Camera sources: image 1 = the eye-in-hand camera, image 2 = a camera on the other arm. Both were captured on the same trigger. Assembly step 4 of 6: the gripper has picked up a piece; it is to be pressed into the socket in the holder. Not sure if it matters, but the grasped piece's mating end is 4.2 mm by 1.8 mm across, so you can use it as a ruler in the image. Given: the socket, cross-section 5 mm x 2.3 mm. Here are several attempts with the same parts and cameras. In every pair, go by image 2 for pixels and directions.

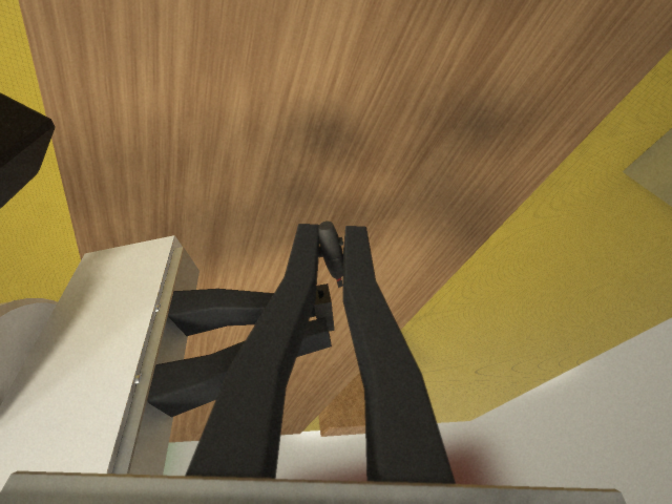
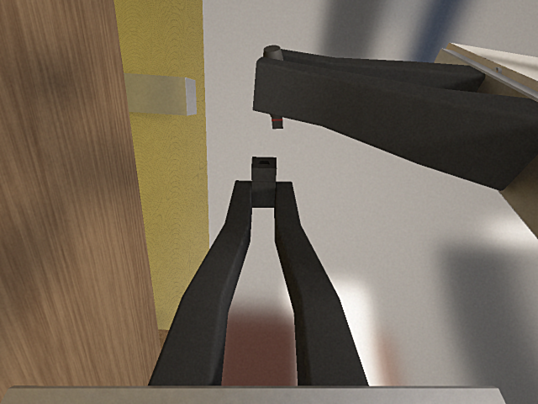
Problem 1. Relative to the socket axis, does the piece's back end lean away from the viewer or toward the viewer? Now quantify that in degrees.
Toward, 6 degrees
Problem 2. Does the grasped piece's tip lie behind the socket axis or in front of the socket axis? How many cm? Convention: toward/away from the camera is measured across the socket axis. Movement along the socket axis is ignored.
Behind, 0.81 cm
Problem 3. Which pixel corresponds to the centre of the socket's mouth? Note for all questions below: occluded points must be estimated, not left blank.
(264, 162)

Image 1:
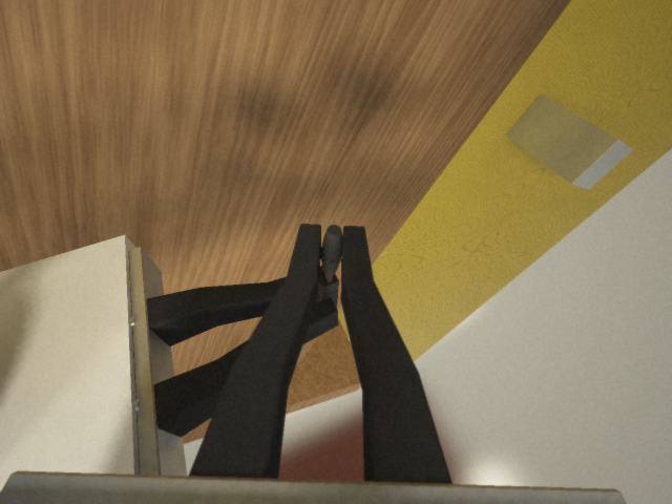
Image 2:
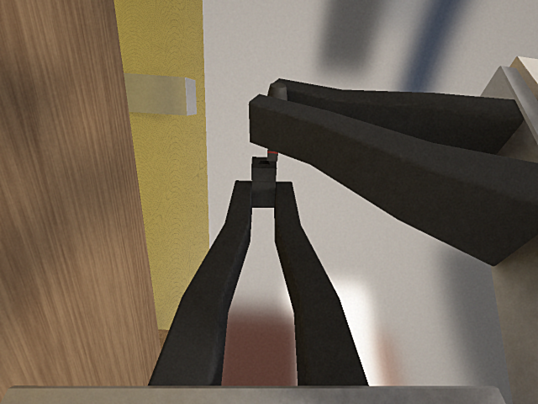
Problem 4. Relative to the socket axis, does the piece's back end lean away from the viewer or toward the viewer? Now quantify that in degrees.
Away, 2 degrees
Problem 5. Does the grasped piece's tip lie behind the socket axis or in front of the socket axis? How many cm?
In front, 0.02 cm
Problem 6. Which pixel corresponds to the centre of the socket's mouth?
(264, 162)

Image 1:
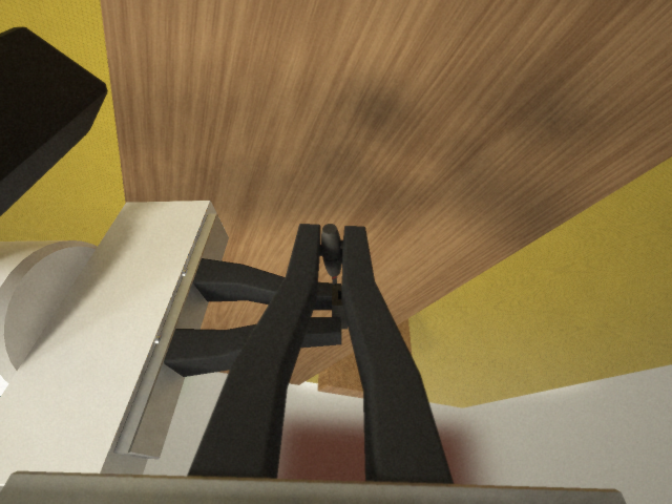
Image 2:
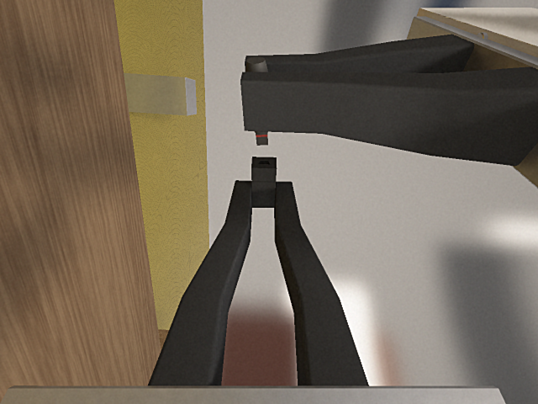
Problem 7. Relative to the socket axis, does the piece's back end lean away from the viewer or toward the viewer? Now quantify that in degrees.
Toward, 4 degrees
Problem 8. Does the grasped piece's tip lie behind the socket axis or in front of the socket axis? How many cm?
In front, 0.25 cm
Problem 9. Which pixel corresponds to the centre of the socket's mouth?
(264, 162)
